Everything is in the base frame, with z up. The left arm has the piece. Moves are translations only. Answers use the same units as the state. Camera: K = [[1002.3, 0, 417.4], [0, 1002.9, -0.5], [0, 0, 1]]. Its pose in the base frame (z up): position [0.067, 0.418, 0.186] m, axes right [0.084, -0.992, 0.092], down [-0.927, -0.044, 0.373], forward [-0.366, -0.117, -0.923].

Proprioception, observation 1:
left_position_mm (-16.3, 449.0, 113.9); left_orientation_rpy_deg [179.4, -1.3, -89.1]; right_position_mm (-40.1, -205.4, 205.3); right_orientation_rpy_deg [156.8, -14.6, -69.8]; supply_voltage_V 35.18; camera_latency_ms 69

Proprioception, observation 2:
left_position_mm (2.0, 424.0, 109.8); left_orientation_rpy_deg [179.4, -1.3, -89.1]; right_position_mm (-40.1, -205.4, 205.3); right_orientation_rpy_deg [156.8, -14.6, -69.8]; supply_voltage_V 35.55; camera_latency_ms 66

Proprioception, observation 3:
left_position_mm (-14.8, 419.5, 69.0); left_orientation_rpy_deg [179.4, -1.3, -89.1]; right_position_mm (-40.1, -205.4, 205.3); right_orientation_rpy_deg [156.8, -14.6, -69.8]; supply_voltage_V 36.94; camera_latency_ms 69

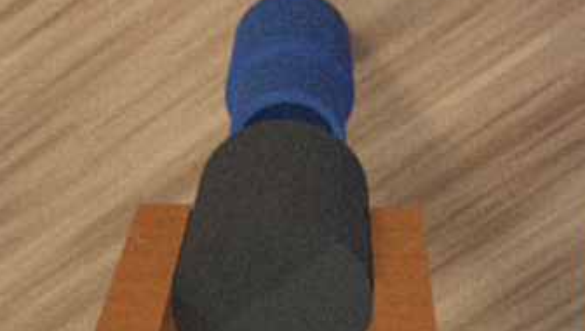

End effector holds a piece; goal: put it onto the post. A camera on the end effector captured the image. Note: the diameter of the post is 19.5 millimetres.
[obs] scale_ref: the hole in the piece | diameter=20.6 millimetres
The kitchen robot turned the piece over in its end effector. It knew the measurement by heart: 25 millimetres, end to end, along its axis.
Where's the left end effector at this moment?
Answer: (-14.8, 419.5, 69.0)
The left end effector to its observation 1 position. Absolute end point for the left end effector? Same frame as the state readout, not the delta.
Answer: (-16.3, 449.0, 113.9)
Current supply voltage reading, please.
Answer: 36.94 V
